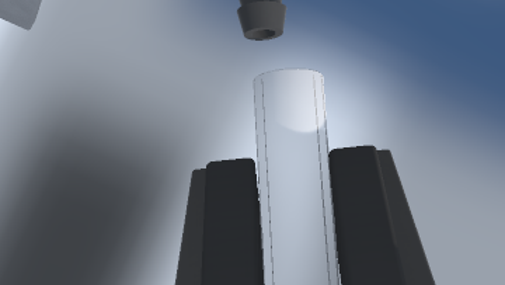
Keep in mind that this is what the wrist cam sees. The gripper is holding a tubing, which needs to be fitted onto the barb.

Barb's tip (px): [263, 33]
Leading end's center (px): [287, 77]
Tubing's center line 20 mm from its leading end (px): [296, 199]
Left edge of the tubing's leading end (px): [253, 80]
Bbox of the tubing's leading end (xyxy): [253, 67, 322, 87]
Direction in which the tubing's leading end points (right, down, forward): [-0.09, -0.92, 0.39]
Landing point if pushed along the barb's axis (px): [284, 39]
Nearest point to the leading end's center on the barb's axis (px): [266, 73]

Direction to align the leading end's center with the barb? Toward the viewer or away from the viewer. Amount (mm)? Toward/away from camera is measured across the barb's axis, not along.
4 mm toward

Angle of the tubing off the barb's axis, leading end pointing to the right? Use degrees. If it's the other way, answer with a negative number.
1
